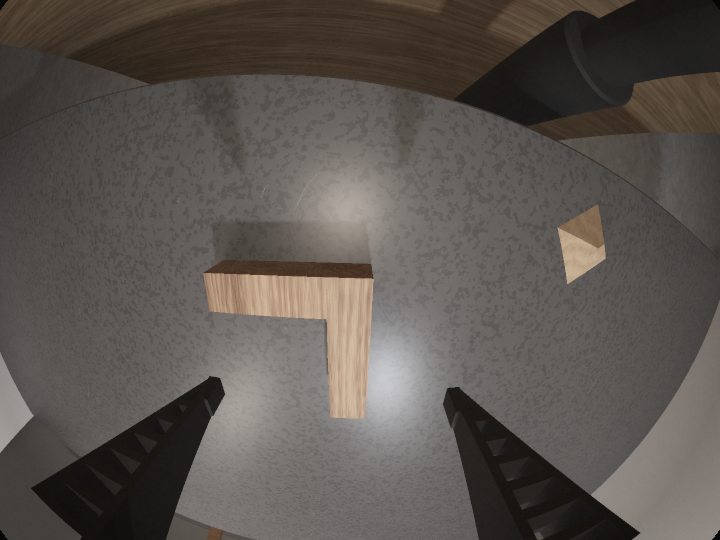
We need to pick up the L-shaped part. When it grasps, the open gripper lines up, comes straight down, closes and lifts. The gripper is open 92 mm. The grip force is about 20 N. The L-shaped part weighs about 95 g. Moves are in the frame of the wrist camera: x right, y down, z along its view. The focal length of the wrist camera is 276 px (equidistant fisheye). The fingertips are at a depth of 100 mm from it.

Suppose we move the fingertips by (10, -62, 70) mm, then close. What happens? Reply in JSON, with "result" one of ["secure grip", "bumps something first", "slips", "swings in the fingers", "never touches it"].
{"result": "never touches it"}

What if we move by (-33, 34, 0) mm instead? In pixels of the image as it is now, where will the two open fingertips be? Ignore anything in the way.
(177, 435) and (361, 463)

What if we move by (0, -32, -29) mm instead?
(173, 324) and (481, 337)

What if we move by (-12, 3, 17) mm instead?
(218, 376) and (408, 388)

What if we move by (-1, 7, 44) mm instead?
(257, 368) and (418, 374)

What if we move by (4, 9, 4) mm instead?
(238, 402) and (448, 409)

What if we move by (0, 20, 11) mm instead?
(239, 413) and (433, 422)

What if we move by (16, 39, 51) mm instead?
(292, 413) and (441, 414)
